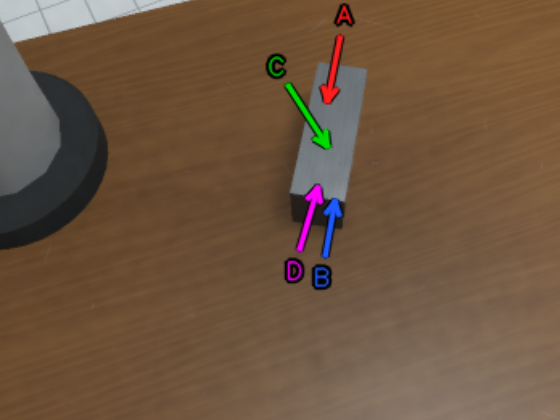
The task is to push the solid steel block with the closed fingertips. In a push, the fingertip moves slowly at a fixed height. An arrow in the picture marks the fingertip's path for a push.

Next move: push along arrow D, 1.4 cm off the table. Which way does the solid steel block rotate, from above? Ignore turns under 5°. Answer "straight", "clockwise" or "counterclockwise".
straight
